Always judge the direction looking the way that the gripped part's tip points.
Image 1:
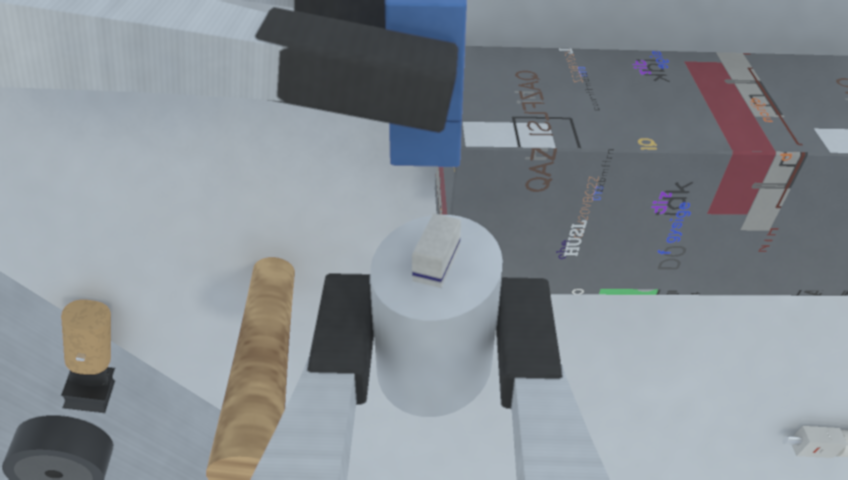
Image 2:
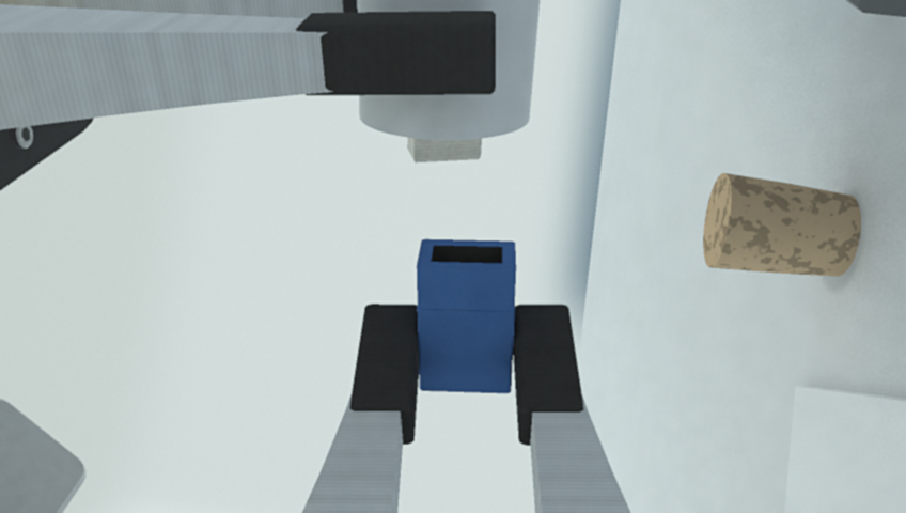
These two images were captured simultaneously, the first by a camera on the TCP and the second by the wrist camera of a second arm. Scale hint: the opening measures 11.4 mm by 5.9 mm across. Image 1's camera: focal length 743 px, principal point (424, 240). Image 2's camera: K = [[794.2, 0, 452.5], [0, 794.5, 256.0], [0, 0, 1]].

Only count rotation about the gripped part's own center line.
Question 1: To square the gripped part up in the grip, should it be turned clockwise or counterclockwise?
Clockwise

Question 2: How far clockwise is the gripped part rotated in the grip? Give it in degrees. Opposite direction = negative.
-17
